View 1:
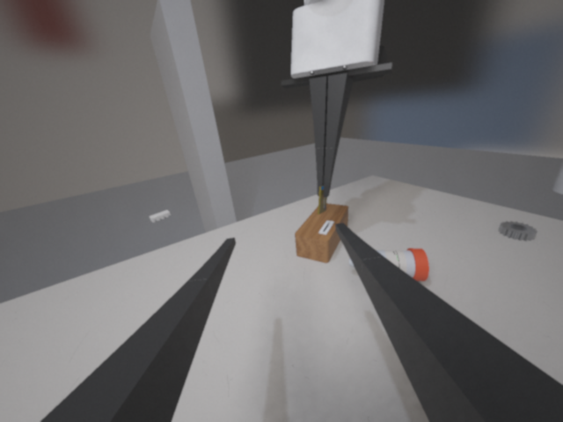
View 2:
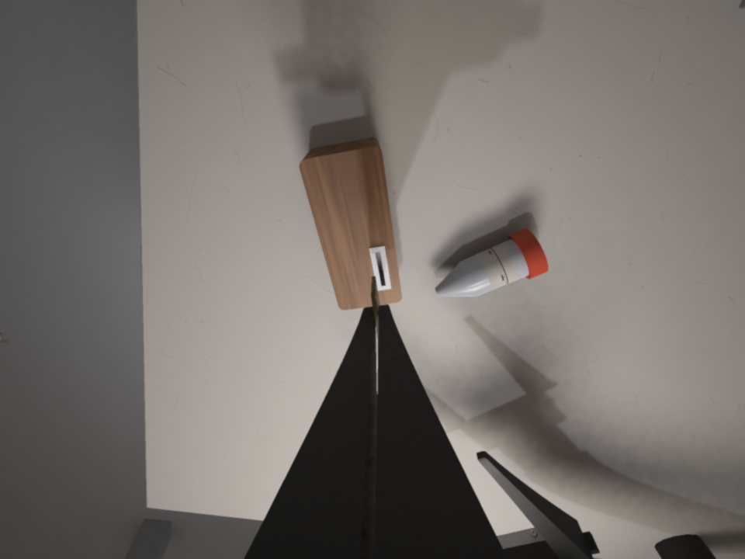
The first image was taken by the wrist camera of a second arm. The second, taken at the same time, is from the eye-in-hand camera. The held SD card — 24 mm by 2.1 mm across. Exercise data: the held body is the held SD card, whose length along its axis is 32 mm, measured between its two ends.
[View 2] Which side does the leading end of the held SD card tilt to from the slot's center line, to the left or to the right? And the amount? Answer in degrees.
right, 1°
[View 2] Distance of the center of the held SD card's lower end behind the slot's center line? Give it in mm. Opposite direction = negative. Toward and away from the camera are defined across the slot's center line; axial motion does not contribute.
+5
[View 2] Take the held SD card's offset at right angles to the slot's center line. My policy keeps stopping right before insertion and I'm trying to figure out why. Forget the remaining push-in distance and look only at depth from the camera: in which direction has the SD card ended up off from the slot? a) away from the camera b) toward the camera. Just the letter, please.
a
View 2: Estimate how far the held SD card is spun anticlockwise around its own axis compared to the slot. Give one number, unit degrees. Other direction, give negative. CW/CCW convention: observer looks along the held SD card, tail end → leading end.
-1
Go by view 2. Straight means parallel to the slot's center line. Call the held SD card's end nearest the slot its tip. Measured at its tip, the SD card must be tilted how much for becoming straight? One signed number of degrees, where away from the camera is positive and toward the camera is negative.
-15°
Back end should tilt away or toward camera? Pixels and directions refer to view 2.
away
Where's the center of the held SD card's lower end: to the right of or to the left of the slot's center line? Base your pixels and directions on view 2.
left
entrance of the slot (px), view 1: (326, 226)
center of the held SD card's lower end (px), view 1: (322, 212)
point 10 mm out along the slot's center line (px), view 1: (326, 219)
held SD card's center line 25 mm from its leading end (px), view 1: (323, 191)
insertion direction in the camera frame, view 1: [0.10, 0.90, 0.43]
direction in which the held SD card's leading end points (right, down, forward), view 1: [-0.03, 0.98, 0.21]
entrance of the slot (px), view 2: (380, 269)
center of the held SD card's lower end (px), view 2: (376, 296)
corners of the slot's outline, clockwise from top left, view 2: (375, 252), (380, 251), (385, 285), (381, 286)
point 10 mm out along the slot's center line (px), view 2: (381, 278)
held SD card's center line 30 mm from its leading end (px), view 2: (376, 318)
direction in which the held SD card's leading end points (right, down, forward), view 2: [0.01, -0.30, 0.95]
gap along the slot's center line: 21 mm
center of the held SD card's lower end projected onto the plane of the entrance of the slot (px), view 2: (375, 276)
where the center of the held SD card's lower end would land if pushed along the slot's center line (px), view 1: (322, 227)
